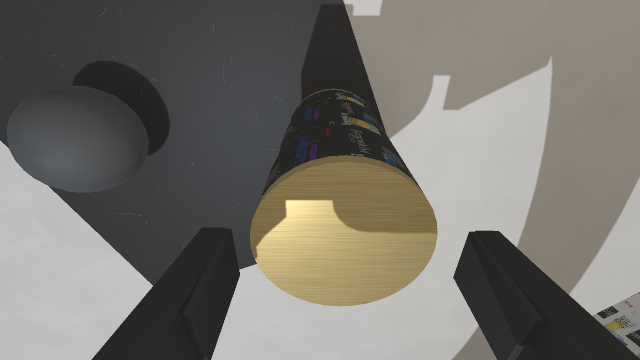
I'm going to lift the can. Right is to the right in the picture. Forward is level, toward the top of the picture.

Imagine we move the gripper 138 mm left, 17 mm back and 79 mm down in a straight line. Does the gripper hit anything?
Yes
